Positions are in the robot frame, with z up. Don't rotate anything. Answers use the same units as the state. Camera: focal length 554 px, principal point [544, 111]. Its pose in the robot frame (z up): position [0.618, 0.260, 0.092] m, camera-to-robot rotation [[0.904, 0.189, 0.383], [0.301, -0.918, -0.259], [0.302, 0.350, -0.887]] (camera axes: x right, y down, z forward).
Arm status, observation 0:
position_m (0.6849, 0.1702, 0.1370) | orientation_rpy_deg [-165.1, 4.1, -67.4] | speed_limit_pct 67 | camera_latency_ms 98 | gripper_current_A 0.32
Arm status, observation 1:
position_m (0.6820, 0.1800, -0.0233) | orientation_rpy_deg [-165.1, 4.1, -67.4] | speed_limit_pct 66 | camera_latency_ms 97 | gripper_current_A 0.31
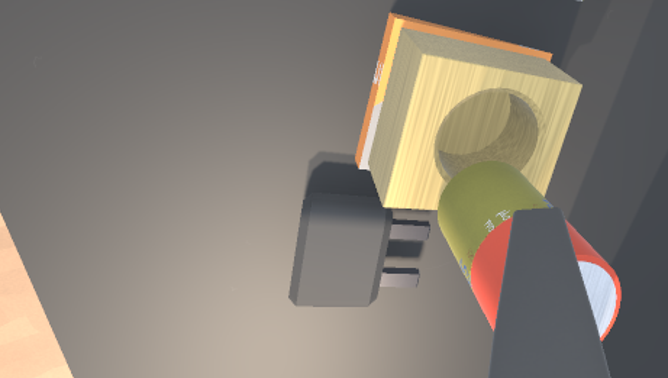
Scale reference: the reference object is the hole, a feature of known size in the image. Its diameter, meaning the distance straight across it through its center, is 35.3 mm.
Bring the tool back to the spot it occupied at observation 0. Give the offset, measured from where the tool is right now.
(0.0029, -0.0098, 0.1603)
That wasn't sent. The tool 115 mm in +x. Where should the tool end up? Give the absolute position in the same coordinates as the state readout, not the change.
(0.7970, 0.1800, -0.0233)
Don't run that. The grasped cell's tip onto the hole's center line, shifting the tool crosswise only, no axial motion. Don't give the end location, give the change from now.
(-0.0028, 0.0216, 0.0004)
